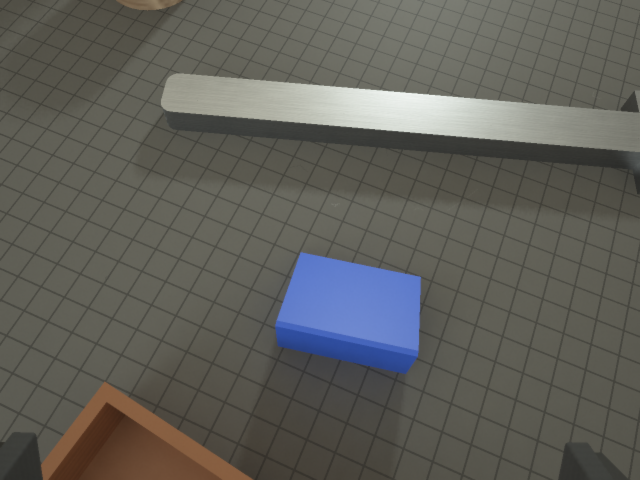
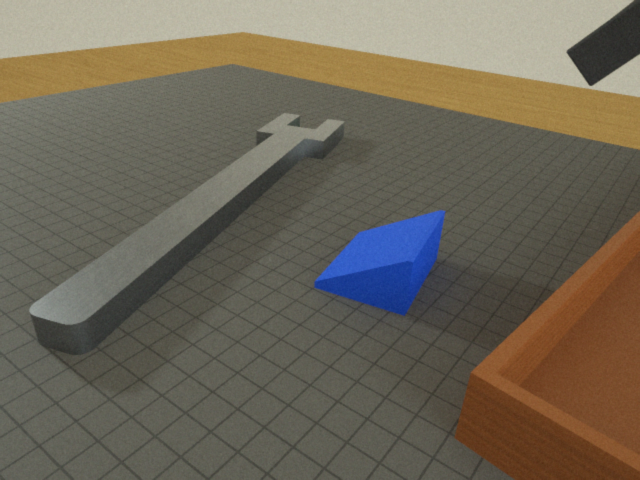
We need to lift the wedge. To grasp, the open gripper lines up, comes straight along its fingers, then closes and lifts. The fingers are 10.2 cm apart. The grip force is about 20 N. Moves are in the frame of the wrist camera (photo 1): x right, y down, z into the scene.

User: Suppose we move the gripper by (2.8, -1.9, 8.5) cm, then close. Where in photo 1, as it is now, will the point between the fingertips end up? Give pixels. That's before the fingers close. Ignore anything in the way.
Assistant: (389, 317)

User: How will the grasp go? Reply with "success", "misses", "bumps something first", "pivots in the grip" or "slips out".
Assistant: success
